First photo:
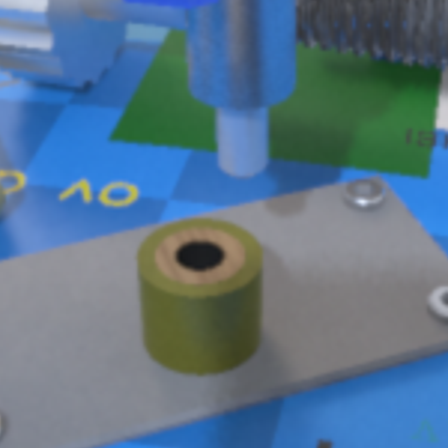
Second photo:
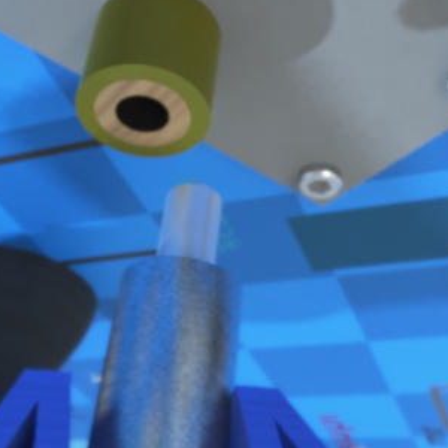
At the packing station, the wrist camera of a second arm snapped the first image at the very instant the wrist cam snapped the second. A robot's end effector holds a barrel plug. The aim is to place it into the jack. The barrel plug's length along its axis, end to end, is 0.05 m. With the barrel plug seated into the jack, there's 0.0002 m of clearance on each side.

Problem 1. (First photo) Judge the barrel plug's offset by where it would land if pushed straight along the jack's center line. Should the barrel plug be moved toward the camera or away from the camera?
toward the camera

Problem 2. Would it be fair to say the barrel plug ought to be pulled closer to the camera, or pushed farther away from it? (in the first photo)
pulled

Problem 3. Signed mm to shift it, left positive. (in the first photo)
4.9 mm

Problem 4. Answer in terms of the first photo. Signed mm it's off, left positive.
-4.9 mm
